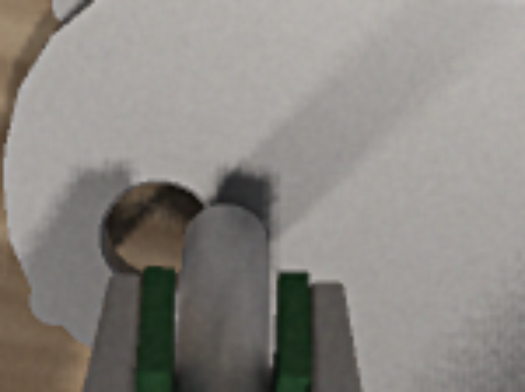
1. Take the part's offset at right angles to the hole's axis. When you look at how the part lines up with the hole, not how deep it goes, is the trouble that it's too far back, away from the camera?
No
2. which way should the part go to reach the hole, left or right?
left
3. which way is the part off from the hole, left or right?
right
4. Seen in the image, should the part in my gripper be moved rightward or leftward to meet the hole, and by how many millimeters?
Leftward, 6.2 mm
